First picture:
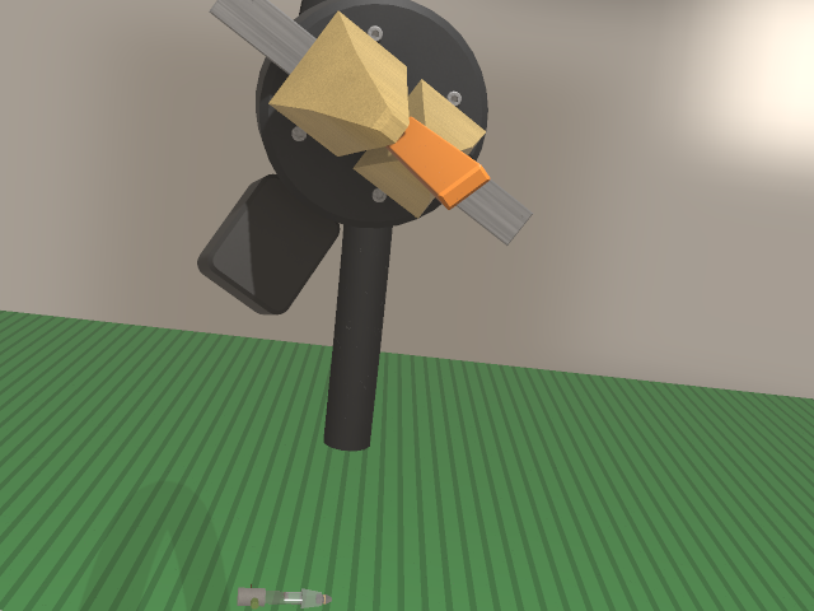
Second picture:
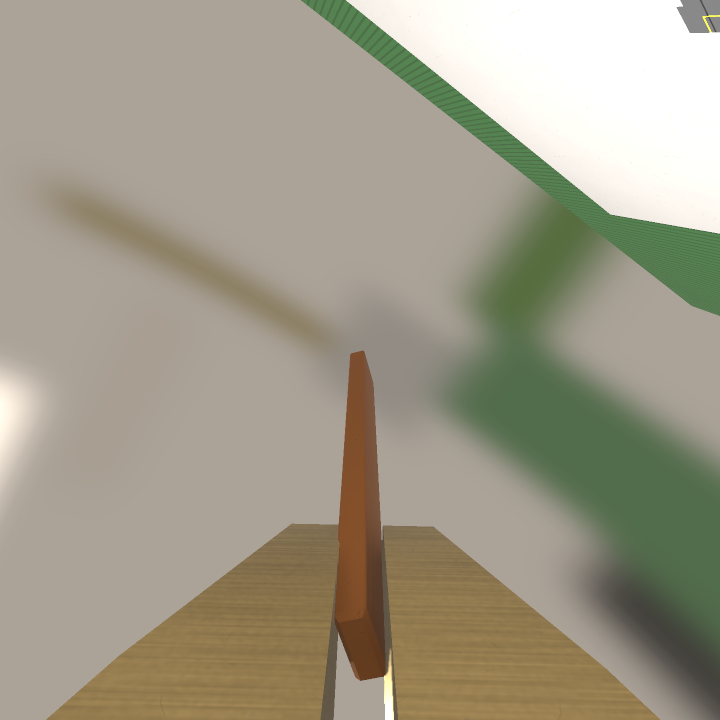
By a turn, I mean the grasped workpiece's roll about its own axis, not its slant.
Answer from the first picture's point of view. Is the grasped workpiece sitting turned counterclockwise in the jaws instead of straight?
No
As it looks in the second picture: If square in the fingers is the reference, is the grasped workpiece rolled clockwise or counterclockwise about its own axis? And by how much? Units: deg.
Counterclockwise, 16°
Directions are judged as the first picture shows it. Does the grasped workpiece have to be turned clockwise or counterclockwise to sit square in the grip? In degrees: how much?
Counterclockwise, 16°
